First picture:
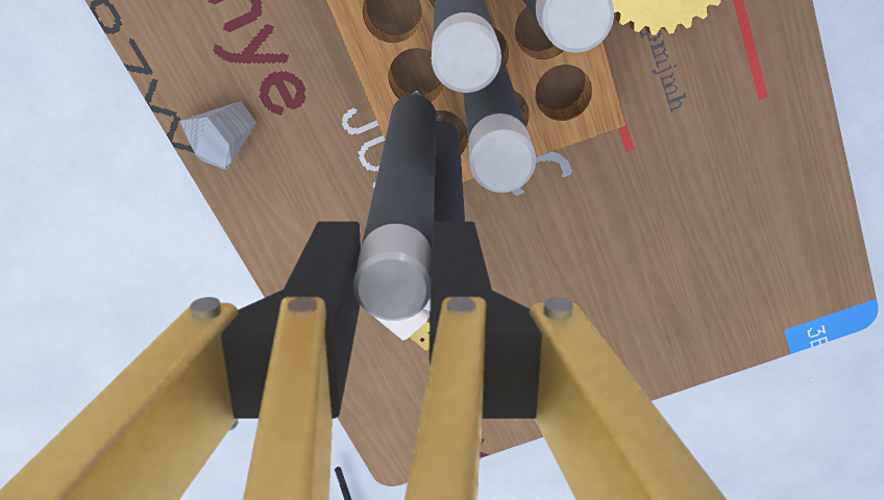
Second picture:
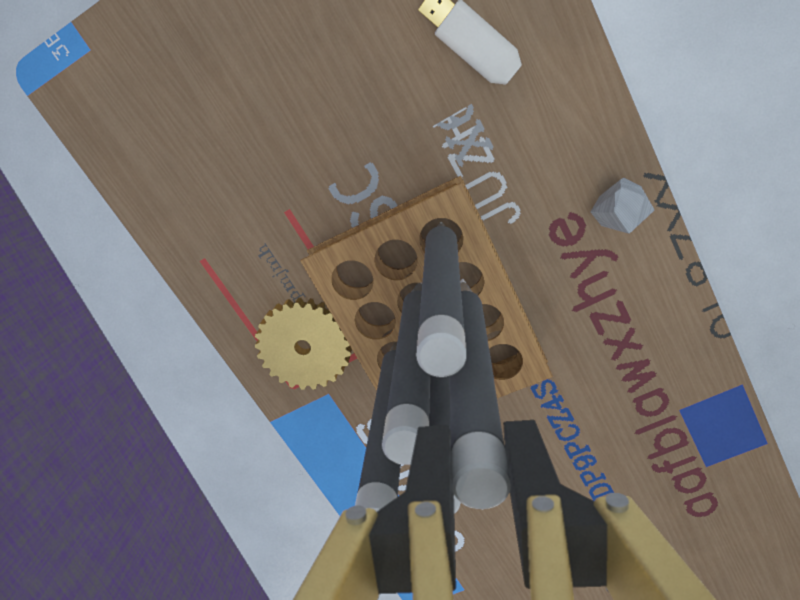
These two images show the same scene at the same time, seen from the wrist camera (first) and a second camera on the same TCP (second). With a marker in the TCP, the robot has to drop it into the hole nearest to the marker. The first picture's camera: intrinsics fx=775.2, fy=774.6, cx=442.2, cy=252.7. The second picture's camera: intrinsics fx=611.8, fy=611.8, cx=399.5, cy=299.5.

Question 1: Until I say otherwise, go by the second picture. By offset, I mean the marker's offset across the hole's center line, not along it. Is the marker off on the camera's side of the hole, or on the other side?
the camera's side
